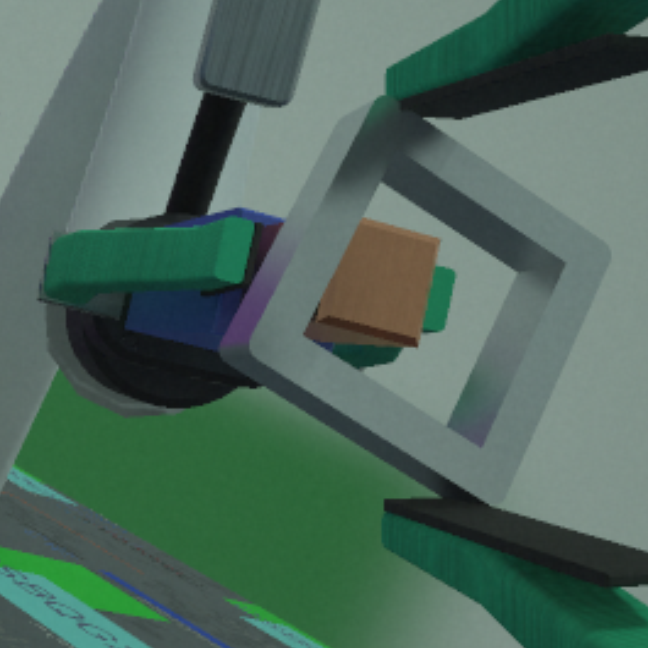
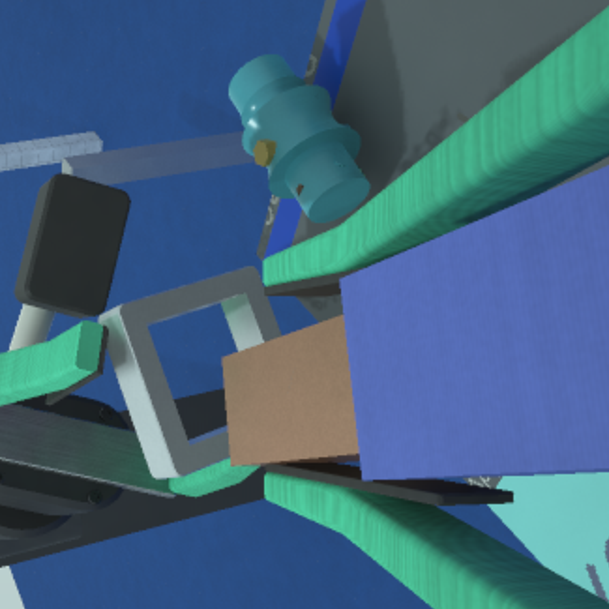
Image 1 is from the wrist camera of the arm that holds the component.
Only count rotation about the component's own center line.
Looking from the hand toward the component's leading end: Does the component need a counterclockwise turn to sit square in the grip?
Yes
